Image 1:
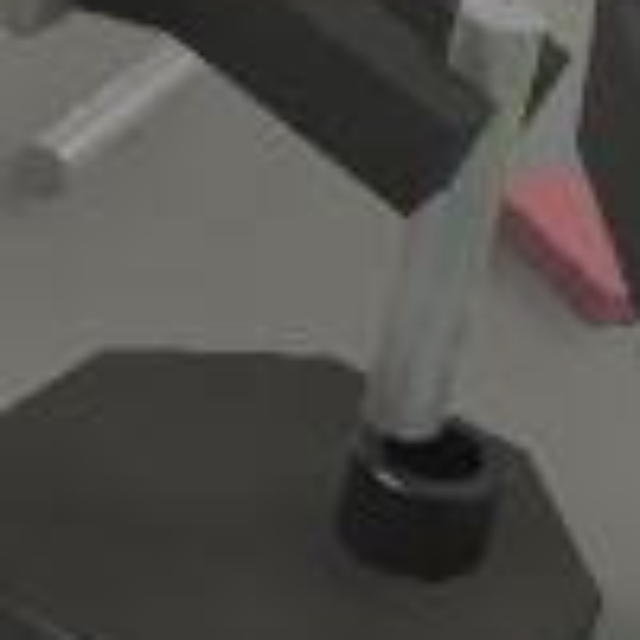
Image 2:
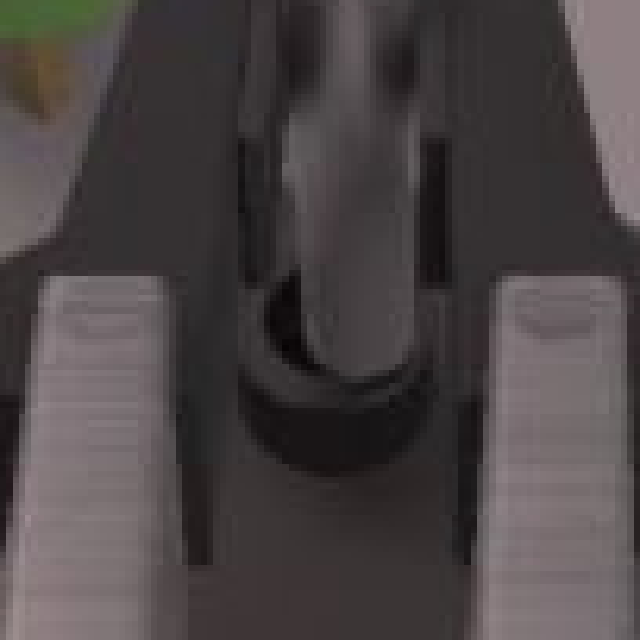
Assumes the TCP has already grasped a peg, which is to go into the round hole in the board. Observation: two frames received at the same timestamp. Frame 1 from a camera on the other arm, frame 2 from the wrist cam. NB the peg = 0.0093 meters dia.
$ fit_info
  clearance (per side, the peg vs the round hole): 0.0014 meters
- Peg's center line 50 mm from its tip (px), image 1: (501, 17)
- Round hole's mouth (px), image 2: (332, 317)
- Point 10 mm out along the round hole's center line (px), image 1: (453, 377)
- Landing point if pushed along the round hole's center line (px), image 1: (394, 445)
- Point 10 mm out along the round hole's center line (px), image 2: (329, 253)
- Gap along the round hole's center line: 4.0 mm
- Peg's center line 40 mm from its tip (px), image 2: (350, 24)
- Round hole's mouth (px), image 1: (433, 450)

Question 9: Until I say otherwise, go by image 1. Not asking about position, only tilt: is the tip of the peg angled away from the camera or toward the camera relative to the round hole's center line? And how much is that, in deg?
0 degrees
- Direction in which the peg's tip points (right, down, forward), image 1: [-0.13, 0.89, 0.43]
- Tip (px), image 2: (360, 330)

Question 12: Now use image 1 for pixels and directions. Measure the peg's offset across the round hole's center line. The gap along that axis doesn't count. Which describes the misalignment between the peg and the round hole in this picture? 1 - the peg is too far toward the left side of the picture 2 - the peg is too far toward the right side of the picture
1

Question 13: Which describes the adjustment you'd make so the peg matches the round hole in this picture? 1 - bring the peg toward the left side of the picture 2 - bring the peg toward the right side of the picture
2
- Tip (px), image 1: (402, 416)
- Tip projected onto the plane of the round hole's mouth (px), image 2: (360, 355)
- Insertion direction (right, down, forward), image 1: [-0.13, 0.89, 0.43]
